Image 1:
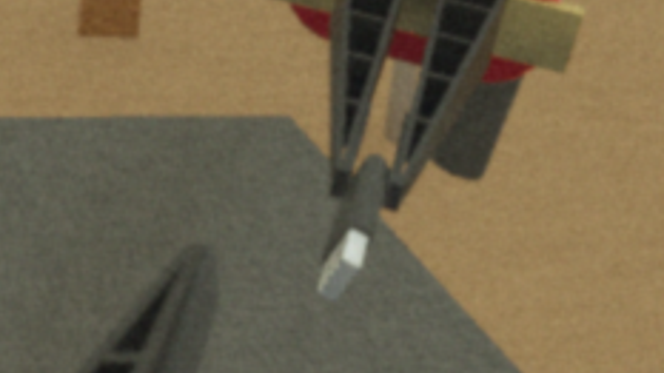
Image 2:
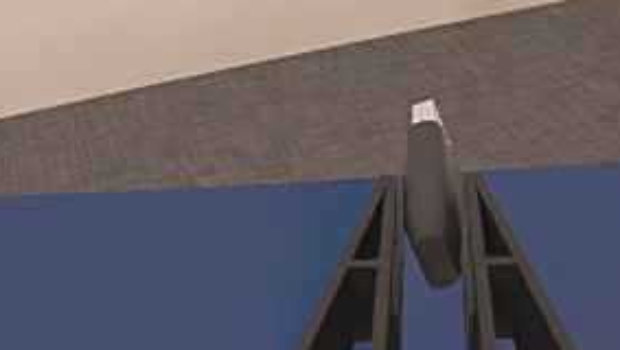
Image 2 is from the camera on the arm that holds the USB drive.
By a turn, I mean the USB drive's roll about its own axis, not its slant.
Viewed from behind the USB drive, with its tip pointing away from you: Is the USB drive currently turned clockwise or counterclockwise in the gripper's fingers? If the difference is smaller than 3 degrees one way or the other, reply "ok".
Counterclockwise

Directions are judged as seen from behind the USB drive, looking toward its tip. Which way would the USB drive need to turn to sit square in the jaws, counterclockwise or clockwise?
Clockwise

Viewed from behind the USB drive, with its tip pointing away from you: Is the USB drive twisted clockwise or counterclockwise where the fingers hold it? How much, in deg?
18 degrees counterclockwise
